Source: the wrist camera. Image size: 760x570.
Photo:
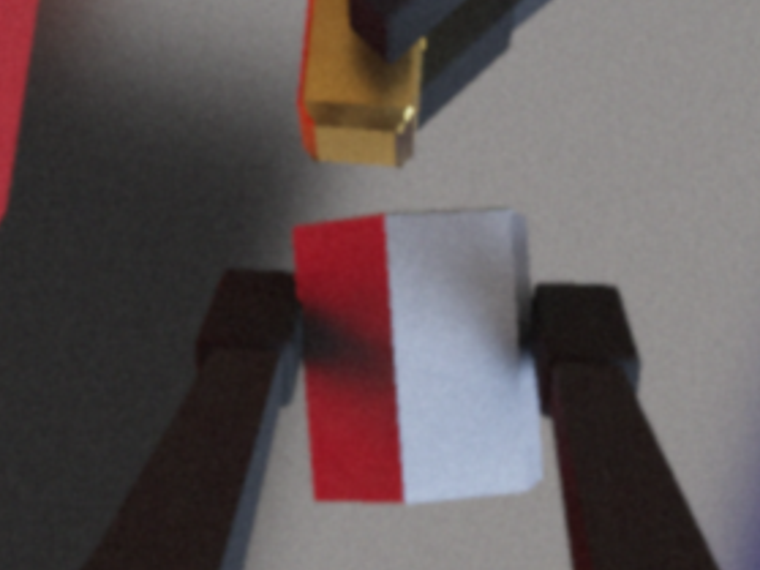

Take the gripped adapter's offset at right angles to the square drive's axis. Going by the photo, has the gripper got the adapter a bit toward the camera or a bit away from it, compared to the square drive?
A bit toward the camera, 10 mm.

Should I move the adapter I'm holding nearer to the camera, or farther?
I should move it farther.

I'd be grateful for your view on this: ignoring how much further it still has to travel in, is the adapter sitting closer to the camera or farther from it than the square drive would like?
closer

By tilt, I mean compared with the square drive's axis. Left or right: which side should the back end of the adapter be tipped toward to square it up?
Left

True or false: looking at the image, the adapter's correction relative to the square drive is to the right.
False

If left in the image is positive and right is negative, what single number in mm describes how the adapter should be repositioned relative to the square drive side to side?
+7 mm

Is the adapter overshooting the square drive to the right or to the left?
right

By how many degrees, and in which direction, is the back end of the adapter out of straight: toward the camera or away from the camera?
18°, away from the camera
